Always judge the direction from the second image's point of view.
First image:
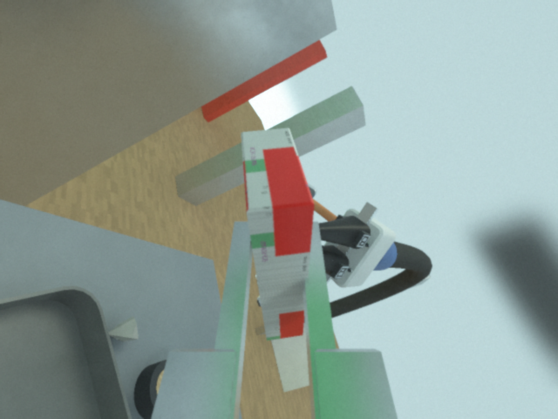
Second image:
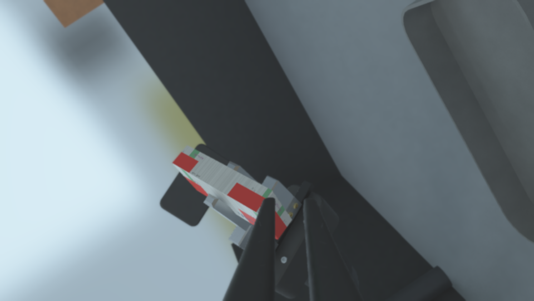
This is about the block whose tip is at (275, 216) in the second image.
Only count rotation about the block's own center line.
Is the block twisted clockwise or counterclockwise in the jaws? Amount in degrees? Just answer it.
8 degrees clockwise
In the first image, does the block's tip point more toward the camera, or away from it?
away
